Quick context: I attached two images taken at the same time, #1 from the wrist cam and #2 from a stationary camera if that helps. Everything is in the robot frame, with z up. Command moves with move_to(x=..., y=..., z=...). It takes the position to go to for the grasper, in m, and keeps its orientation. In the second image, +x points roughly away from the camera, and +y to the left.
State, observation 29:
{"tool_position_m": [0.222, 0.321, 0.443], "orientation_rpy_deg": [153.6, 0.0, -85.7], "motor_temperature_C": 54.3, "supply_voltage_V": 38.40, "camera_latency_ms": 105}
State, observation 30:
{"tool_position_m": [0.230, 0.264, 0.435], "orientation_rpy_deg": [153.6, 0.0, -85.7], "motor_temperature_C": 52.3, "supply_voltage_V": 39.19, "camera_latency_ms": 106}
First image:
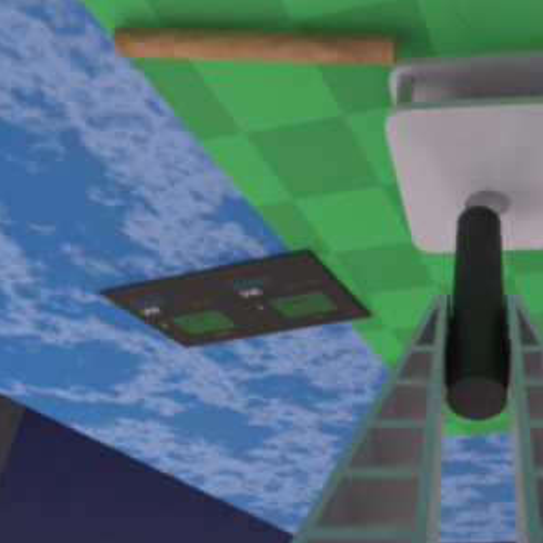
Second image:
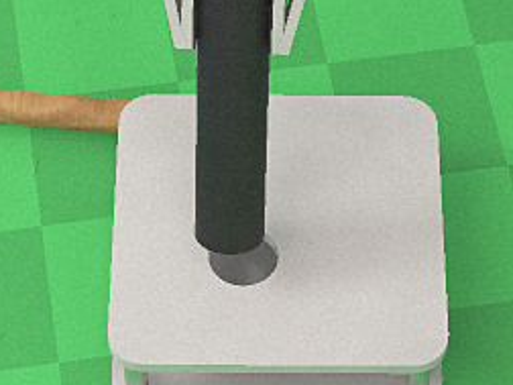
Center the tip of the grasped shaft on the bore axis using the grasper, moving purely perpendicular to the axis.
move_to(x=0.230, y=0.261, z=0.435)

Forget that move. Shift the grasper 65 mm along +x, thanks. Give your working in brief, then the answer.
Now at [0.230, 0.264, 0.435]
Move by [0.065, 0.000, 0.000]
x: 0.230 + 0.065 = 0.295
y: 0.264 + 0.000 = 0.264
z: 0.435 + 0.000 = 0.435
Answer: move_to(x=0.295, y=0.264, z=0.435)

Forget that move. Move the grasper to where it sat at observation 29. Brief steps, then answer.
Now at [0.230, 0.264, 0.435]
Move by [-0.008, 0.057, 0.008]
x: 0.230 - 0.008 = 0.222
y: 0.264 + 0.057 = 0.321
z: 0.435 + 0.008 = 0.443
Answer: move_to(x=0.222, y=0.321, z=0.443)
